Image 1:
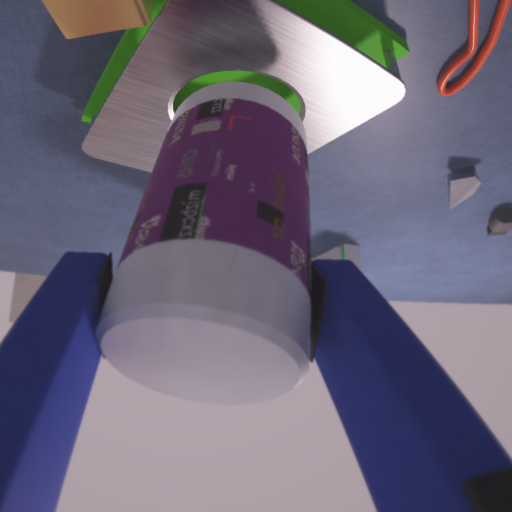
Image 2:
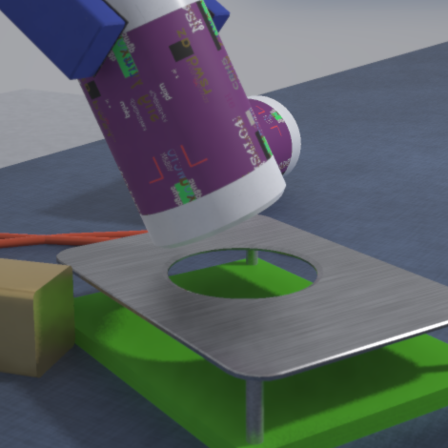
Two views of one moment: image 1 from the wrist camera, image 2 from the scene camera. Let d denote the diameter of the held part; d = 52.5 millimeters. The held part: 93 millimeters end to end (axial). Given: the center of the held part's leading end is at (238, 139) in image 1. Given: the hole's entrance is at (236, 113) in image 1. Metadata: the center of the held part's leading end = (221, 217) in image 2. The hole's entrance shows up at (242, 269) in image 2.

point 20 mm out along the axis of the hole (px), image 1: (236, 154)
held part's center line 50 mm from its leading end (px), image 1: (222, 236)
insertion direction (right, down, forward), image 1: [0.07, -0.95, 0.29]
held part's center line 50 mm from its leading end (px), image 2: (164, 92)
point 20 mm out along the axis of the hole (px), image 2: (241, 216)
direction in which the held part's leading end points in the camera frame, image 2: [0.41, 0.91, 0.07]
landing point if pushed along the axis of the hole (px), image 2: (221, 265)
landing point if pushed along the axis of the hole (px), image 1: (238, 101)

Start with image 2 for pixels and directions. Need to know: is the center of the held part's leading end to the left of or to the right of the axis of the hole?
left

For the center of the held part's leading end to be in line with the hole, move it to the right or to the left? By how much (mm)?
right, 7.3 mm

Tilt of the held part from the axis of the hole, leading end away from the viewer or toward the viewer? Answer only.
toward

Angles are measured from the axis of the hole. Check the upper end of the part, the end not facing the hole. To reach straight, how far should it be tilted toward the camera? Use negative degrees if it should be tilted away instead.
5°

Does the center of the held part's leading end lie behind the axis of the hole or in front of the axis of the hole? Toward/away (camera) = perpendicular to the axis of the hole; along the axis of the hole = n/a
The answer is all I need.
behind

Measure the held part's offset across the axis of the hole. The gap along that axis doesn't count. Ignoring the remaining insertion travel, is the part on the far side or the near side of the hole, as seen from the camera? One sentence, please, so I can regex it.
It is on the far side.

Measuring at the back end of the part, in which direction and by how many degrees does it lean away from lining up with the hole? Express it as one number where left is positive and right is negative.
+24°

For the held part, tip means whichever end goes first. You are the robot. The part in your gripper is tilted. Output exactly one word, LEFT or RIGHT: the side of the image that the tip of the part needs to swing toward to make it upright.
LEFT
